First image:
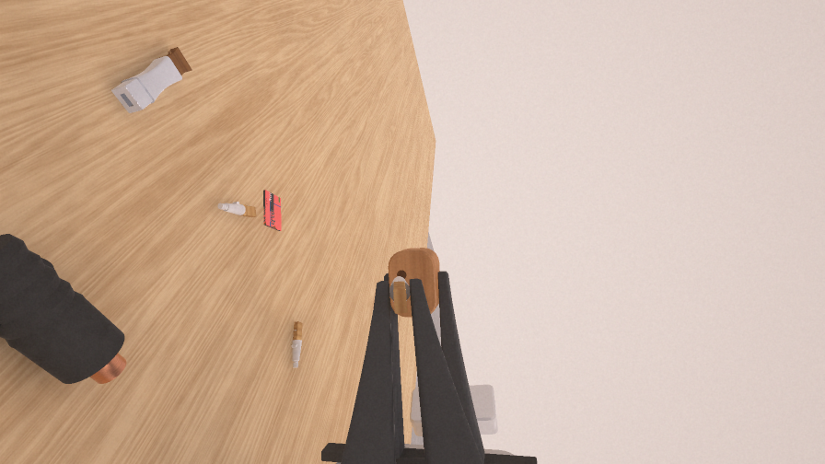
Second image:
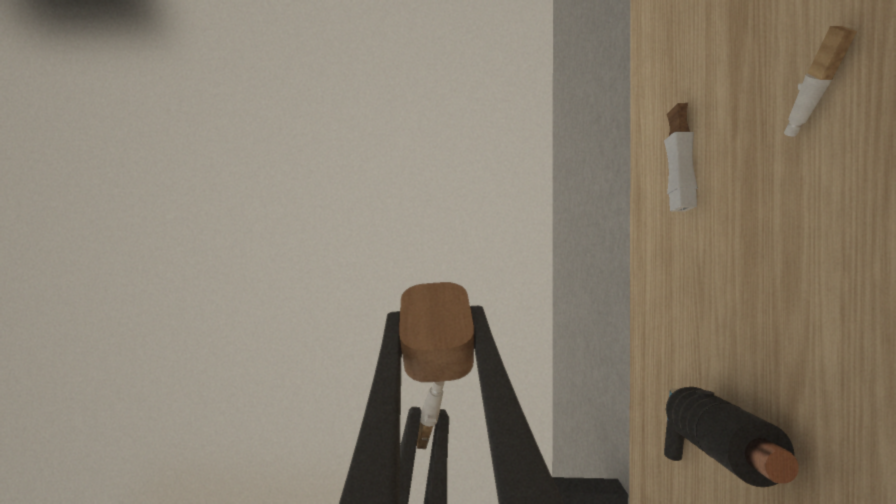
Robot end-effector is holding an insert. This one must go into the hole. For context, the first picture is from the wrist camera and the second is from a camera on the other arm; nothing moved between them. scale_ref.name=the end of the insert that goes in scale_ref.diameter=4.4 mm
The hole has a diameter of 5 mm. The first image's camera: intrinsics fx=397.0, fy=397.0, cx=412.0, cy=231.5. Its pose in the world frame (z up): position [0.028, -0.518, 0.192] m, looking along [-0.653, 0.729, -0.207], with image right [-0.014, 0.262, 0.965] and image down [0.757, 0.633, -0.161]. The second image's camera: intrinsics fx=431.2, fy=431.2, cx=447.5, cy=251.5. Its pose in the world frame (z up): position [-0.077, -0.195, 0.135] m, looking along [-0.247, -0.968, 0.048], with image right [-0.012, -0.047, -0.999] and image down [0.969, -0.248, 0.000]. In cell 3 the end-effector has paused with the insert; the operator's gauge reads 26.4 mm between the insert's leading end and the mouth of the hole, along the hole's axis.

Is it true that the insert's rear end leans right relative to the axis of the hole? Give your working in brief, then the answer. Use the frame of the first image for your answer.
Tip at (399, 281)
30 mm back along its center line: (400, 295)
If it were straight, that would be at (378, 294)
The difference has a component of 20.4 px right
At about 2.64 px/mm, that's 20.4 / 2.64 = 7.7 mm
Its rear end leans asin(7.7 / 30) = 15° that way, so its tip points left
Answer: yes
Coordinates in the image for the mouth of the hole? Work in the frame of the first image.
(401, 274)
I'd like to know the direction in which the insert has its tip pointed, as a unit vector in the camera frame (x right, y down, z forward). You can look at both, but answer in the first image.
[-0.05, -0.06, 1.00]
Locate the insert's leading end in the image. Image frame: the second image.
(439, 381)
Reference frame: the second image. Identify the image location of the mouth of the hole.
(450, 335)
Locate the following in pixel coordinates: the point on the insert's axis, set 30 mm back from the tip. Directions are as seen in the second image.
(425, 428)
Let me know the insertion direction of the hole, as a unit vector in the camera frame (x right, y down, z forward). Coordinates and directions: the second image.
[-0.04, -0.84, -0.55]
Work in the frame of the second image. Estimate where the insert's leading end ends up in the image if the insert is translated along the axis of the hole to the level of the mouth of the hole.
(435, 334)
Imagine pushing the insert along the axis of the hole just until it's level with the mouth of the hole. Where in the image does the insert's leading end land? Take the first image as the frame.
(411, 272)
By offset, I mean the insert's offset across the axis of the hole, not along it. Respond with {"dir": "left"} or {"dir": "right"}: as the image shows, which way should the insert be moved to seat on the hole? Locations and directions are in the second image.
{"dir": "right"}
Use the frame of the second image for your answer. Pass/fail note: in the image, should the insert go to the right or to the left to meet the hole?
To the right
